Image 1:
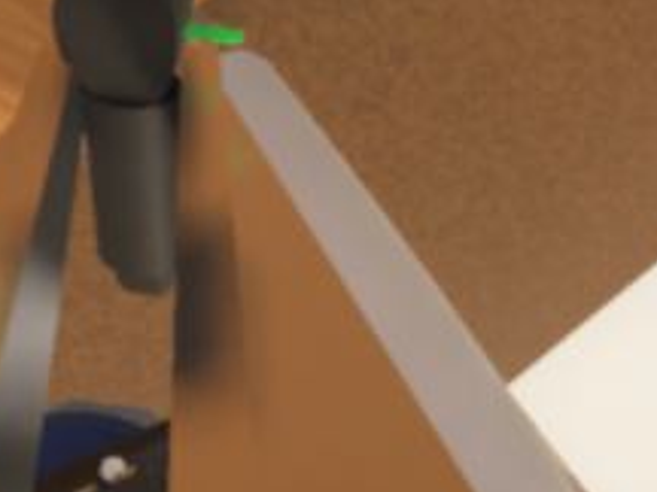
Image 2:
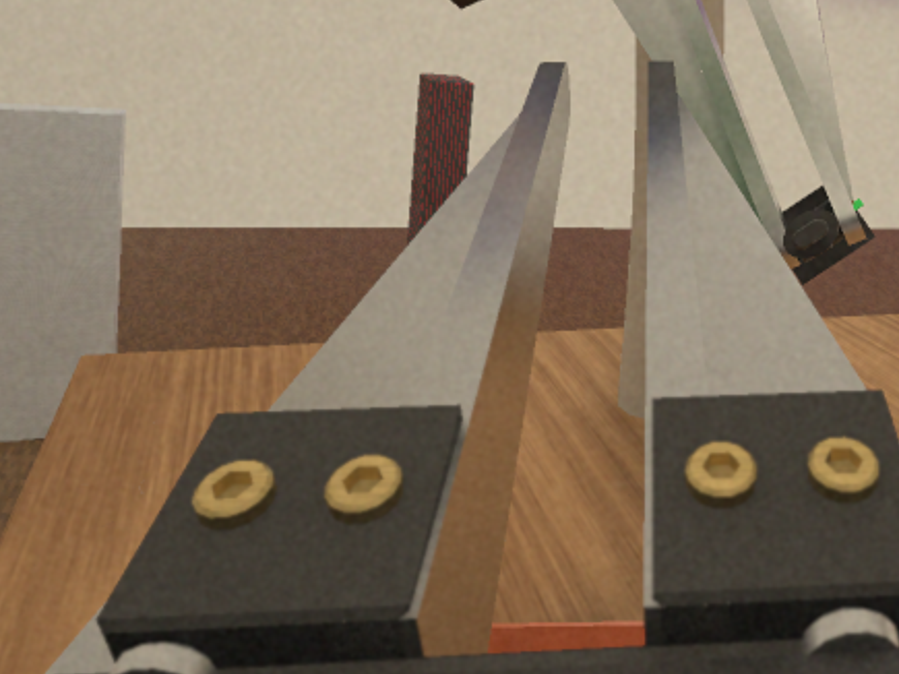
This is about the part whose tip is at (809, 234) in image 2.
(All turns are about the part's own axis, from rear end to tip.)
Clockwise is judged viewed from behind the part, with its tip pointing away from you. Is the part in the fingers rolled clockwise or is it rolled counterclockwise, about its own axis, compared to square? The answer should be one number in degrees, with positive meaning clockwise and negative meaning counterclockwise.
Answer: +12
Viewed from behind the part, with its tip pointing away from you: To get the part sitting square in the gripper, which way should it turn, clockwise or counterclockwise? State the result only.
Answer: Counterclockwise
